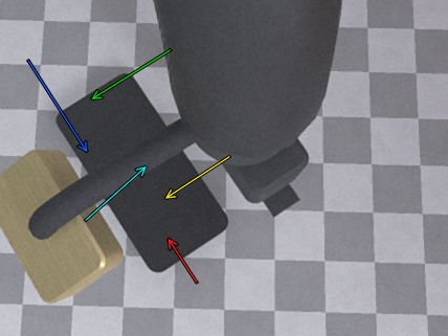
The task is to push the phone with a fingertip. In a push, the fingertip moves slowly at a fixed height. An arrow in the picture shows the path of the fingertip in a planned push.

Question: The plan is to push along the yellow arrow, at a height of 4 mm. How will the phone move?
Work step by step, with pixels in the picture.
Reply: The push goes from (229, 156) to (166, 197).
In the picture, it goes mostly left.
The center of mass is at (141, 170).
The push's line passes below the center of mass.
Pushing left, below the center of mass, turns it clockwise.
Answer: It slides, and turns clockwise by about 20° (seen from above).
